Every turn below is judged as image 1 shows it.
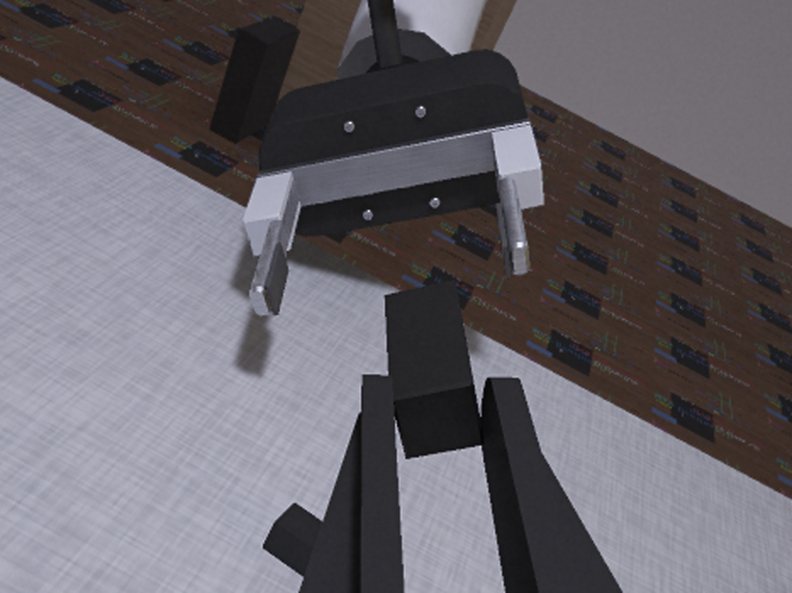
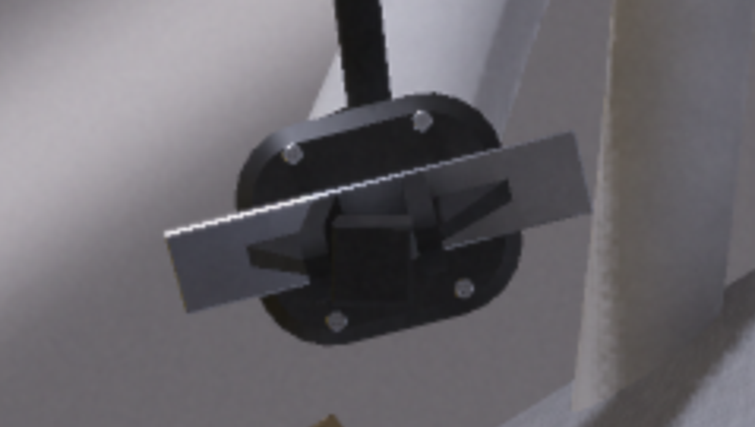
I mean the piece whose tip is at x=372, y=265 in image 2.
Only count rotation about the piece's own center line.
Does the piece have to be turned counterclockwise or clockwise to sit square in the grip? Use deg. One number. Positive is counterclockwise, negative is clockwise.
-15

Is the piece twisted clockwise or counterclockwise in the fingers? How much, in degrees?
Counterclockwise, 15°
